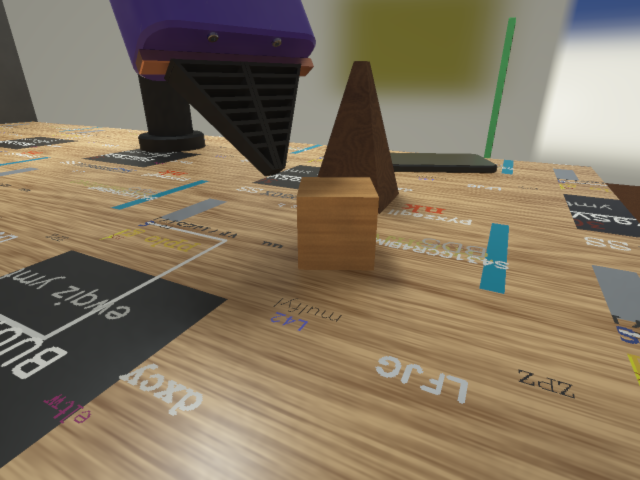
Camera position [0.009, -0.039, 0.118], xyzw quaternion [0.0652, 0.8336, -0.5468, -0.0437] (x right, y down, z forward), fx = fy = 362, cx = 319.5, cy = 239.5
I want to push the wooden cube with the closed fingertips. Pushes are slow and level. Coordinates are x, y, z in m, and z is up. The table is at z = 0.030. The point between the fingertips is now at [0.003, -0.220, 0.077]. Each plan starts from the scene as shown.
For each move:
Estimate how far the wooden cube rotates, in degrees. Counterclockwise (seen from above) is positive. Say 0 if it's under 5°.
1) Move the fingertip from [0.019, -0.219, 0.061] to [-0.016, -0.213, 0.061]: 8
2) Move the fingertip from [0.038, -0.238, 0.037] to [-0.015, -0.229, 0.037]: -15
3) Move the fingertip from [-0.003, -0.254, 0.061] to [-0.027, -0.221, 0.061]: 0
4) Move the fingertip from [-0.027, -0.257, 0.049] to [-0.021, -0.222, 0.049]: 26
